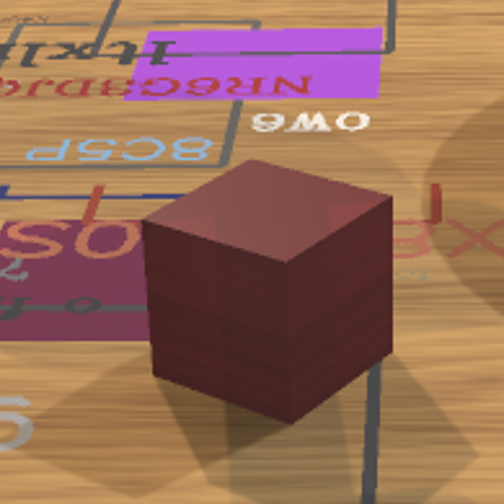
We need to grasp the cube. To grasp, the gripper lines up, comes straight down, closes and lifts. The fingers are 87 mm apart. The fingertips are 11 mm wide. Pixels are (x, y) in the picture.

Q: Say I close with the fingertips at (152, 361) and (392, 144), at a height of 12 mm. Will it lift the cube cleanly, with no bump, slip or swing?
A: Yes
